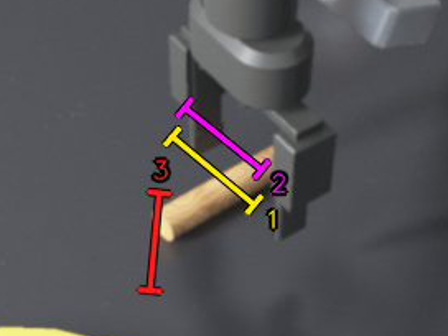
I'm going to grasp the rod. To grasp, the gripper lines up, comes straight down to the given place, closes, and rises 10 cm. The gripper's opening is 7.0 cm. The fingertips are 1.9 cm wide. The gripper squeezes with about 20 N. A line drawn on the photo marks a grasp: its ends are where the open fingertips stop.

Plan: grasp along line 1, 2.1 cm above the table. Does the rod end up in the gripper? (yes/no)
no
